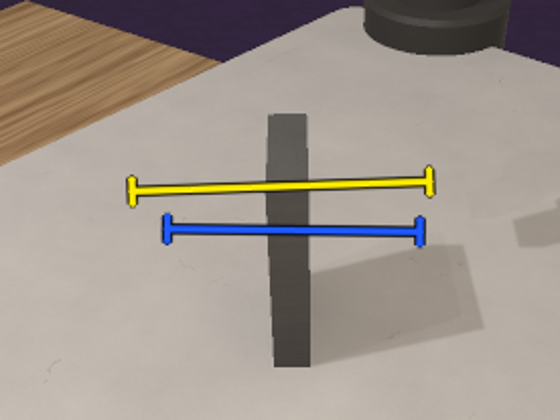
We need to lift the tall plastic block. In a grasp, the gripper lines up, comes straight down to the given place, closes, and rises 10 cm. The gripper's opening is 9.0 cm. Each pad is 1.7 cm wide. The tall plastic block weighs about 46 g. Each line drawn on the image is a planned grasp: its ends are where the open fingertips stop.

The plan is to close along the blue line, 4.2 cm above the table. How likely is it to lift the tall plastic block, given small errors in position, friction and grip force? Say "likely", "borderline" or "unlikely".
likely
